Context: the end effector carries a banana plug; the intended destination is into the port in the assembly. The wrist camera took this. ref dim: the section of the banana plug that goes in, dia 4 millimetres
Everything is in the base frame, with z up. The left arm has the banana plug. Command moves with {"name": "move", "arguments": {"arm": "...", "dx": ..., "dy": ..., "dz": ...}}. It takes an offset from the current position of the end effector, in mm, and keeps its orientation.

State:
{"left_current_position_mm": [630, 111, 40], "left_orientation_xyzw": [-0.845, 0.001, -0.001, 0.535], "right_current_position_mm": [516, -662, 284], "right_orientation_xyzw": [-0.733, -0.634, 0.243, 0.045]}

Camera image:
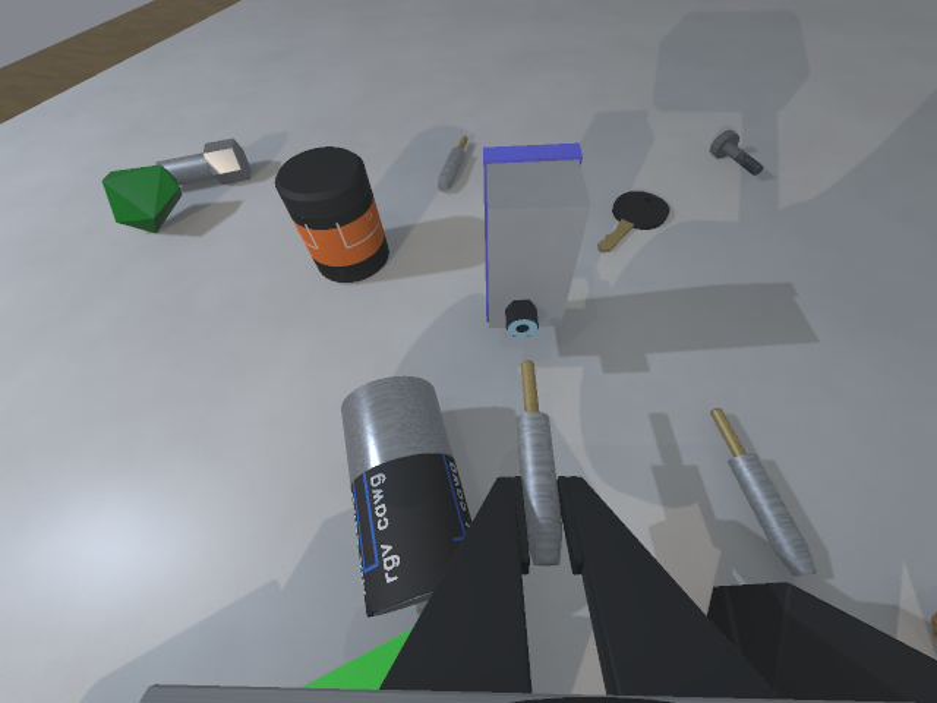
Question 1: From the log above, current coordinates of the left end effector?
[630, 111, 40]
